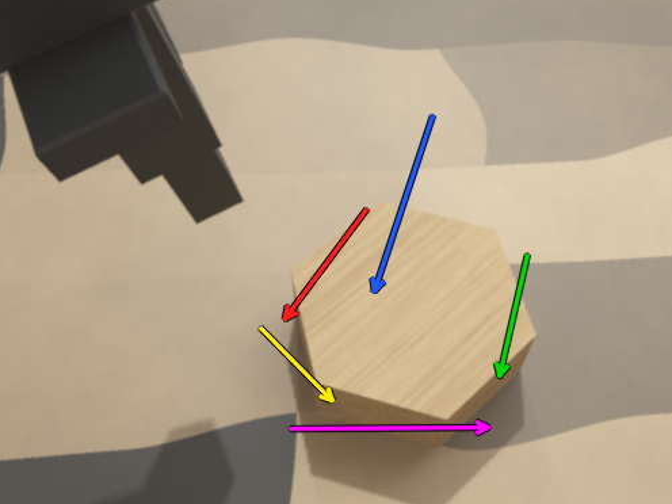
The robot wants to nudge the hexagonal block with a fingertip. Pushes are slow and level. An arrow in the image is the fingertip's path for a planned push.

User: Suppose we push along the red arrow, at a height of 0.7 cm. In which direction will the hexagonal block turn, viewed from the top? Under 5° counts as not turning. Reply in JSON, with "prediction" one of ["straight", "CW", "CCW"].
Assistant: {"prediction": "CCW"}
